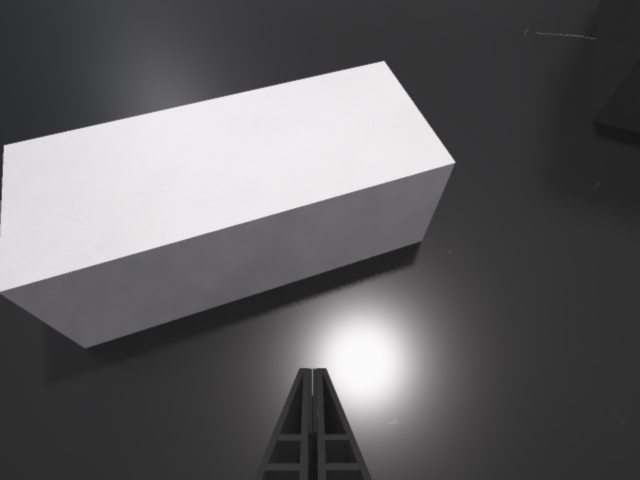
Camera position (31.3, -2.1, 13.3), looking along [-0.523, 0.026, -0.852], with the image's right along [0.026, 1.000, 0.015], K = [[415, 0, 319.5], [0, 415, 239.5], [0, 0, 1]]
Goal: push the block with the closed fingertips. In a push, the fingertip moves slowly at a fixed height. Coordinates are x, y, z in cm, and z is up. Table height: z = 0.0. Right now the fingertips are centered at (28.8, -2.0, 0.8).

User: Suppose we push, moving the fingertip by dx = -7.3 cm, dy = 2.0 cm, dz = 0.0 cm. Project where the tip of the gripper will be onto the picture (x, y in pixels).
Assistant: (361, 191)

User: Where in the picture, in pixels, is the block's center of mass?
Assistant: (240, 199)

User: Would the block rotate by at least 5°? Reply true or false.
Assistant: true
